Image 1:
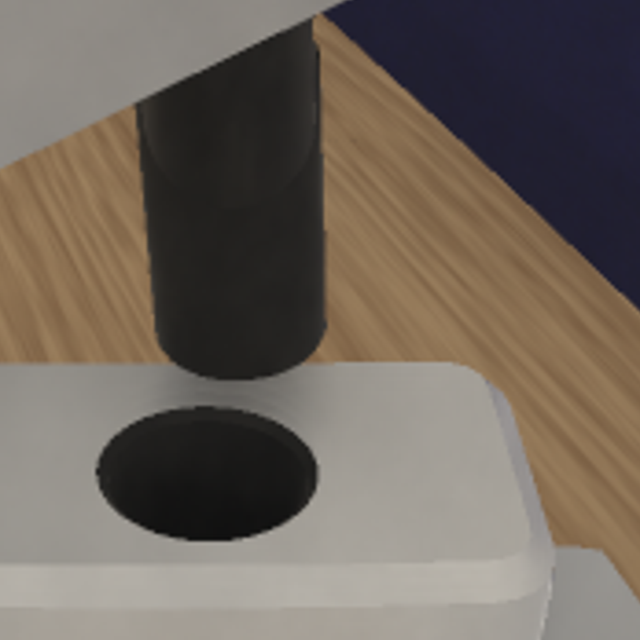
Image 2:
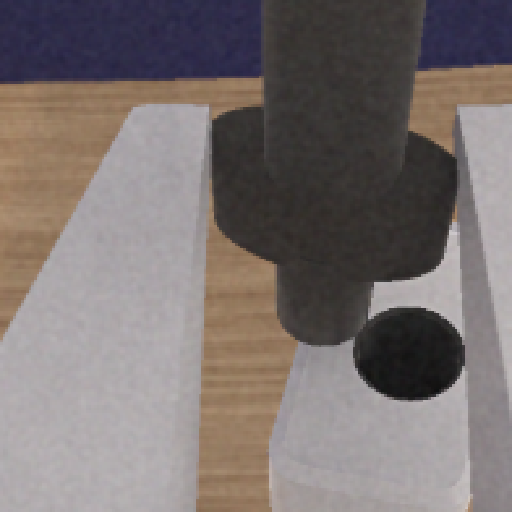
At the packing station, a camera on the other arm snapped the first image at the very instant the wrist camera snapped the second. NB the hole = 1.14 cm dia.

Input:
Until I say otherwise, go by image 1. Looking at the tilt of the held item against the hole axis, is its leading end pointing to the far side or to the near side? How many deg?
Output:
2 deg to the far side
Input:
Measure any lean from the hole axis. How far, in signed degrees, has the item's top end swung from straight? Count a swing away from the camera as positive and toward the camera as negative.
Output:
-2°
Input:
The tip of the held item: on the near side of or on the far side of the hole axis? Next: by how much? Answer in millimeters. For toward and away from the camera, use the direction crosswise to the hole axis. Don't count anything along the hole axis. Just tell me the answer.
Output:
10.6 mm to the far side
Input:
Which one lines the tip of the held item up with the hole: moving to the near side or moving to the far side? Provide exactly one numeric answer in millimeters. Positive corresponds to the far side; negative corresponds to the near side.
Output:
-10.6
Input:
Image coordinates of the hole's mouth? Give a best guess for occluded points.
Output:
(207, 470)
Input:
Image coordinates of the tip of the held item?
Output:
(241, 332)
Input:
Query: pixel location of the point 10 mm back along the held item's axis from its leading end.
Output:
(233, 192)
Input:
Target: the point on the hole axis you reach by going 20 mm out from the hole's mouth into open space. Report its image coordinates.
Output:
(213, 156)
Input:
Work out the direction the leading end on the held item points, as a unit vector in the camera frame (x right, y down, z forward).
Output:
[0.07, 0.87, 0.50]
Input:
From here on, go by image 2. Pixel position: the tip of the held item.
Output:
(322, 307)
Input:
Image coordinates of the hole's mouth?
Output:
(409, 352)
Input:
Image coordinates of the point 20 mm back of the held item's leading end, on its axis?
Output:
(329, 213)
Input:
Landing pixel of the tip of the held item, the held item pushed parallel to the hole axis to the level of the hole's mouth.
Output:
(322, 319)
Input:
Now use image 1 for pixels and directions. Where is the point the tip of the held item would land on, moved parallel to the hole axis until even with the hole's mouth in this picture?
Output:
(240, 367)
